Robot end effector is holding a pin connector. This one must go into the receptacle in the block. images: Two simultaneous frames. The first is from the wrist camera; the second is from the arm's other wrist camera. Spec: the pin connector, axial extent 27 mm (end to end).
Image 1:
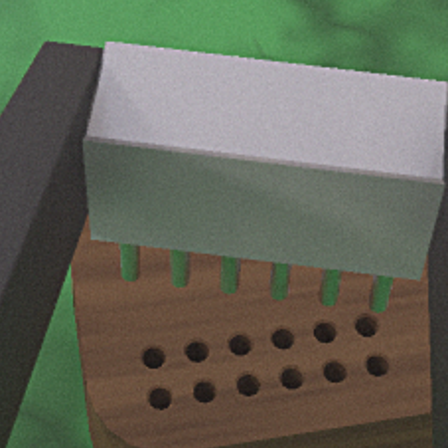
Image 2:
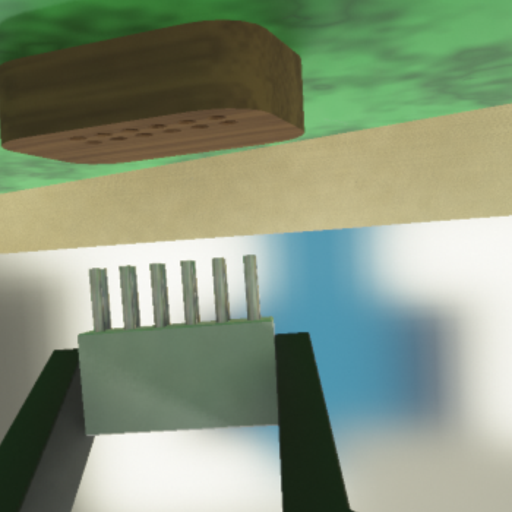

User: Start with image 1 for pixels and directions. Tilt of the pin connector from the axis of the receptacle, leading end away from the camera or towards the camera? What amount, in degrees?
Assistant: away, 0.5°
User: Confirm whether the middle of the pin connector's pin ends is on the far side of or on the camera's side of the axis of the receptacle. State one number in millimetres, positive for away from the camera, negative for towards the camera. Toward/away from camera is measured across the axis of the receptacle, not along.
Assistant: -0.9
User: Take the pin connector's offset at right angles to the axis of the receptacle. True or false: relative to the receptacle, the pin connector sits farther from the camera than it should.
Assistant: False
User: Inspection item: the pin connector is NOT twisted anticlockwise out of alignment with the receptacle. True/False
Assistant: True
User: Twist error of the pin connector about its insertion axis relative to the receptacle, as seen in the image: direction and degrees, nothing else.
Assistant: clockwise 17.7°
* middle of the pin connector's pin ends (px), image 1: [256, 266]
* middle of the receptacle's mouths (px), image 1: [266, 360]
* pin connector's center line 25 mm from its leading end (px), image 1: [269, 123]
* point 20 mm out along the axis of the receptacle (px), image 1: [280, 271]
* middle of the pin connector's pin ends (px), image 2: [172, 261]
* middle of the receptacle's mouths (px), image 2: [150, 130]
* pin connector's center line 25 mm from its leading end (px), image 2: [184, 411]
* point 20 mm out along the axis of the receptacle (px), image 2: [158, 252]
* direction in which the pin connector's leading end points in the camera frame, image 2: [-0.08, -1.00, -0.06]
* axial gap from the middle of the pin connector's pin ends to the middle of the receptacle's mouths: 21.7 mm
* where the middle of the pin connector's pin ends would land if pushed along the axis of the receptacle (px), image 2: [164, 128]
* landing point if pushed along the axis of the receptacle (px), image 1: [243, 364]
